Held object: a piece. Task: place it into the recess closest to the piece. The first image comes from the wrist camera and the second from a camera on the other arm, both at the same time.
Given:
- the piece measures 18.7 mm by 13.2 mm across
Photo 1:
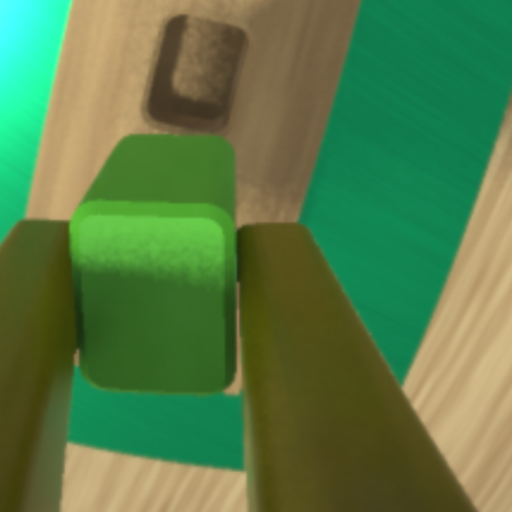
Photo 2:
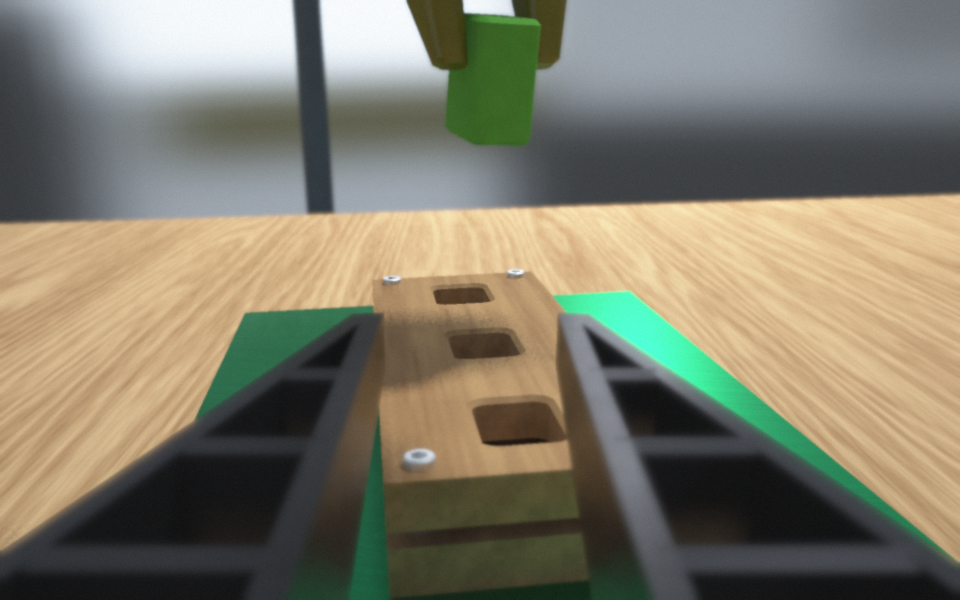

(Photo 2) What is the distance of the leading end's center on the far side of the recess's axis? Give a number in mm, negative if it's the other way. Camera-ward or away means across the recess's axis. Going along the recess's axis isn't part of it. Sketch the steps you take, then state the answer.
Photo 2: leading end at (486, 137), recess at (483, 342)
Photo 1: leading end at (175, 211), recess at (197, 77)
Let g be the gap along the axis, d the offset away from photo 2's camera, and s the offset to the right in photo 2
s ≈ 1.6 mm
In photo 2 it looks 42.4 mm out along the axis: 0.95 g + 0.3 d = 42.4
In photo 1 it looks 15.3 mm out along the axis: 0.29 g + 0.88 d - 0.37 s = 15.3
Solving: g = 43.5 mm, d = 3.7 mm
Answer: 3.7
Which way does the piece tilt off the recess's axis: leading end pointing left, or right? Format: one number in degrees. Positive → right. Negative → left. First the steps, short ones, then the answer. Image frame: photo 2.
Leading end at (486, 137)
20 mm back along its center line: (493, 38)
If it were straight, that would be at (483, 37)
The difference has a component of 9.9 px right
At about 4.97 px/mm, that's 9.9 / 4.97 = 2.0 mm
Its tail end leans asin(2.0 / 20) = 6° that way, so its leading end points left
Answer: -6
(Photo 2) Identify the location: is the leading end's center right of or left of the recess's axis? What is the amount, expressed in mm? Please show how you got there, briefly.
Leading end at (486, 137), recess at (483, 342)
Gap along the axis ≈ 43.2 mm
Pushed straight in, it lands at (490, 336)
Its miss has a component of 7.3 px right
Scale that way ≈ 4.6 px/mm
Offset = 7.3 / 4.6 = 1.6 mm
Answer: Right, 1.6 mm
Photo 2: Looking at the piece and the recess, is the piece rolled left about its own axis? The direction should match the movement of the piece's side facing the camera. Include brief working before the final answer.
Across its leading end, its midline runs from (460, 137) to (510, 138)
Matched to the recess, that would run from (459, 136) to (512, 139)
So it's rolled about 14° right
Answer: No
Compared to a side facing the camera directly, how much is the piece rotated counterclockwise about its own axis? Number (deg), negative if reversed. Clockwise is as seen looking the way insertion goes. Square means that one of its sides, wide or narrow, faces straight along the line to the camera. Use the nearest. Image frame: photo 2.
22
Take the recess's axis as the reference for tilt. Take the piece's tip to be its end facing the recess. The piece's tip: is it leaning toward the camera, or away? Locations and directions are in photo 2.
away
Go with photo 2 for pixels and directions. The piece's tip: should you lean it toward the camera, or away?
toward
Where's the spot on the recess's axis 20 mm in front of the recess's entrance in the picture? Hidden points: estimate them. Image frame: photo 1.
(199, 117)
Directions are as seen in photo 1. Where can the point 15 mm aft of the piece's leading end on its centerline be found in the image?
(163, 265)
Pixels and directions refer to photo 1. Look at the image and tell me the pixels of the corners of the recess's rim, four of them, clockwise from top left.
(169, 11), (253, 30), (224, 138), (142, 120)
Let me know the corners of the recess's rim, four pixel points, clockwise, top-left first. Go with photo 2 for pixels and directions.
(446, 331), (507, 327), (522, 354), (455, 358)
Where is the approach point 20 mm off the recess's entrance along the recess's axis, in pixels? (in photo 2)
(481, 251)
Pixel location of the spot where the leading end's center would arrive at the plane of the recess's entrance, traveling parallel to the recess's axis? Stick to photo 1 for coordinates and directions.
(180, 94)
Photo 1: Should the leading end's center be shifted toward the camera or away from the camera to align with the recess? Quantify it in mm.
Toward, 3.0 mm
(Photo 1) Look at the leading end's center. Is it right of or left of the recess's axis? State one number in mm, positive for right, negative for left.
-2.8
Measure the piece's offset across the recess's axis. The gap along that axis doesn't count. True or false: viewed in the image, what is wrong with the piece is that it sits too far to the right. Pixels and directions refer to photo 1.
False
